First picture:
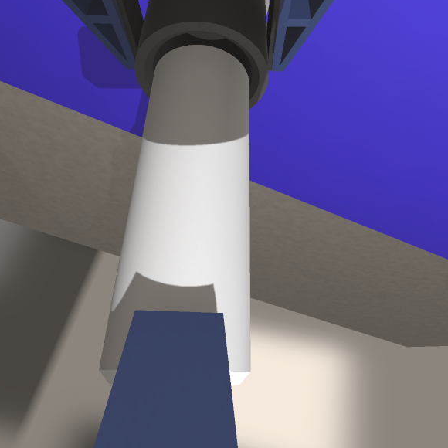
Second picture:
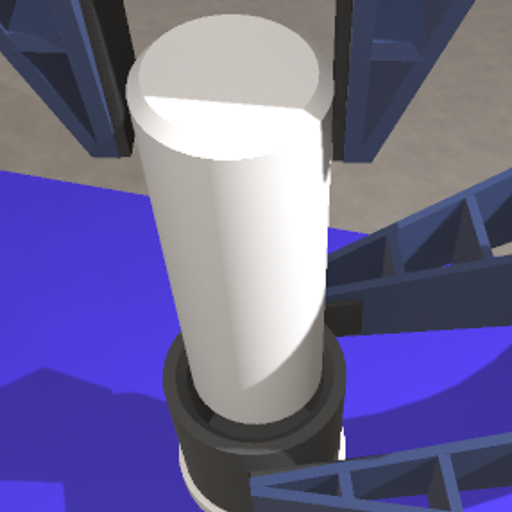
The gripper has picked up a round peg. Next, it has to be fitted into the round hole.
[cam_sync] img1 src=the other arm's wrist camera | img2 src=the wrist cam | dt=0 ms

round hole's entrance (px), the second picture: (255, 371)
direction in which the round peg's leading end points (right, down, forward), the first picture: [0.01, -0.86, 0.51]
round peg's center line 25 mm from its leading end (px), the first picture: (196, 148)
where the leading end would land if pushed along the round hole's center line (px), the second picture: (257, 371)
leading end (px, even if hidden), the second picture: (257, 371)
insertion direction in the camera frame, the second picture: [-0.03, 0.49, 0.87]
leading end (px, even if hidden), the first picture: (202, 78)
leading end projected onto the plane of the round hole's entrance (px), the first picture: (202, 77)
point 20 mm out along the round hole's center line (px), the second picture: (249, 318)
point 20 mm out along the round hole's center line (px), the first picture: (197, 133)
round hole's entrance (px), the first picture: (202, 79)
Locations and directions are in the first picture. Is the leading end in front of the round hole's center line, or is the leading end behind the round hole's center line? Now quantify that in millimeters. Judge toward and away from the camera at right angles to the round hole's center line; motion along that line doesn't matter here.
0.6 mm in front
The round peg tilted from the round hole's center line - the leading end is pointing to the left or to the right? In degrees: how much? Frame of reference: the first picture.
0°
